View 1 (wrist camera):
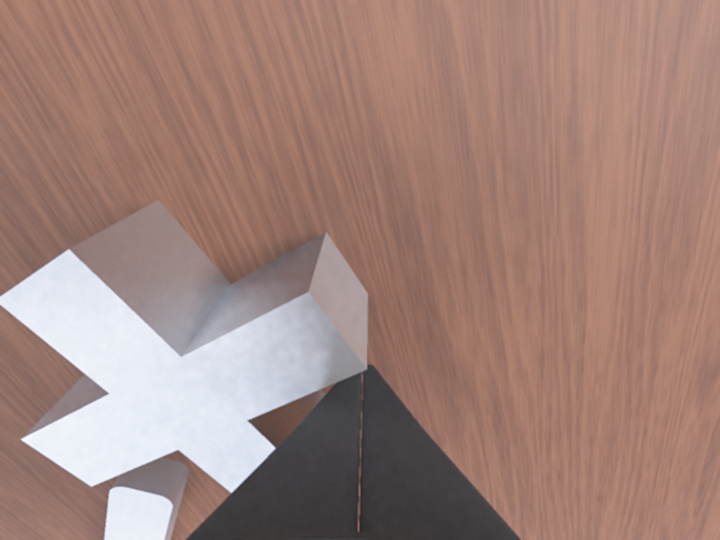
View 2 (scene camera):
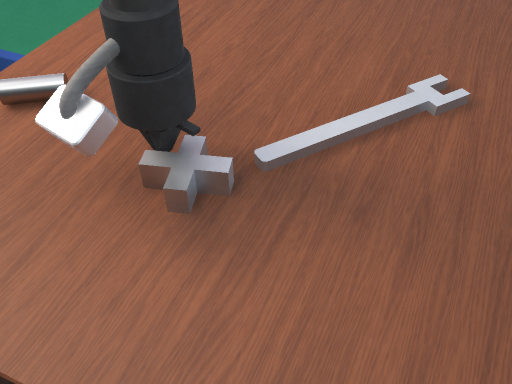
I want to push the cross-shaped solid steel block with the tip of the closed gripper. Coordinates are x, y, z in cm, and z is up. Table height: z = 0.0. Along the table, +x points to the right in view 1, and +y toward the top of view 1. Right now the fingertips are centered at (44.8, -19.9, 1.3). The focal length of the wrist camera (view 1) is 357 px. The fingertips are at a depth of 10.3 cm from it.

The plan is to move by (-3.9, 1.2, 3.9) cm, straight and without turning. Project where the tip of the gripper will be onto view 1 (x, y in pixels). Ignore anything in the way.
(140, 493)

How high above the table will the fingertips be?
5.3 cm

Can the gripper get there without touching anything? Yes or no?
No
